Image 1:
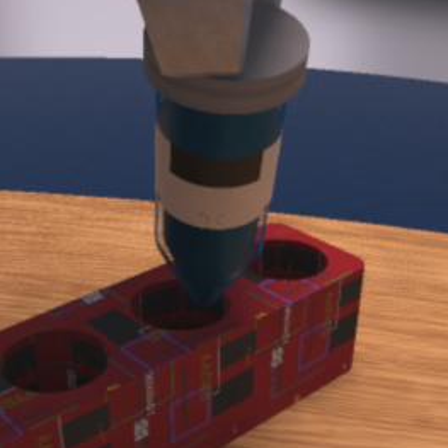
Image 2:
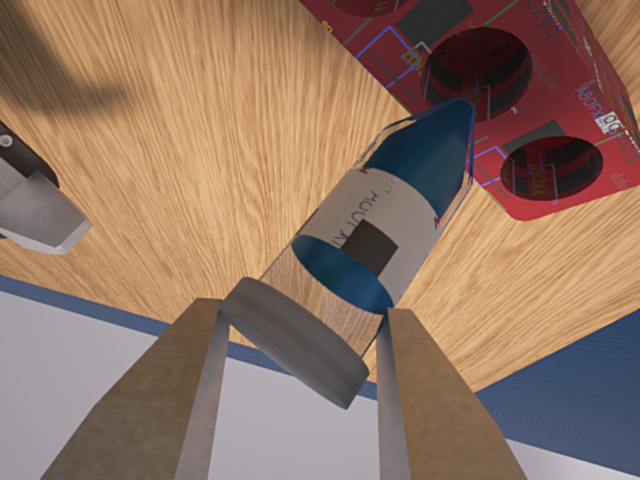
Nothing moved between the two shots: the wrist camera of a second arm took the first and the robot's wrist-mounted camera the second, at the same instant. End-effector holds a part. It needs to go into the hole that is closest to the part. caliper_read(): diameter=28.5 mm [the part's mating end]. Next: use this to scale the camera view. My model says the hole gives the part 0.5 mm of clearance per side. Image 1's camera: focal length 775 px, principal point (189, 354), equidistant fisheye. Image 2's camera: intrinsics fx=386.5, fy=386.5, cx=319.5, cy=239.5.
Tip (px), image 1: (203, 296)
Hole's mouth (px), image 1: (180, 303)
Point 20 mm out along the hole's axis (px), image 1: (179, 241)
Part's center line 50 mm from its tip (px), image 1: (215, 165)
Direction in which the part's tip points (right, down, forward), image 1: [-0.04, 0.56, 0.83]
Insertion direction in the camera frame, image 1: [0.01, 0.83, 0.56]
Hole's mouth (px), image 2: (473, 80)
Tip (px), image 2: (463, 107)
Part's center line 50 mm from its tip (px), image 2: (373, 230)
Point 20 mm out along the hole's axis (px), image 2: (470, 125)
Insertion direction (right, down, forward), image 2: [0.25, -0.80, 0.54]
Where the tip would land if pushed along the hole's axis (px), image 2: (463, 100)
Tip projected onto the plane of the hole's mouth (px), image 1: (203, 306)

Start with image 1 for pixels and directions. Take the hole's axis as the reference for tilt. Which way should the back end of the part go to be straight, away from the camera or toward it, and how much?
Away from the camera, 22 degrees.

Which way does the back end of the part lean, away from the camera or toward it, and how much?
Toward the camera, 22 degrees.

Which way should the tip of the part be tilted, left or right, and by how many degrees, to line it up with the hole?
Right, 3 degrees

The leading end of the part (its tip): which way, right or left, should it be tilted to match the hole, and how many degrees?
Right, 3°

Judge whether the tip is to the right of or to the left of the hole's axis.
Right

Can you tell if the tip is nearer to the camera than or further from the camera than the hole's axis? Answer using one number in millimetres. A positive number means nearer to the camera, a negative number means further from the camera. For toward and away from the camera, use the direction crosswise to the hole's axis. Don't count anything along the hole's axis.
1.7
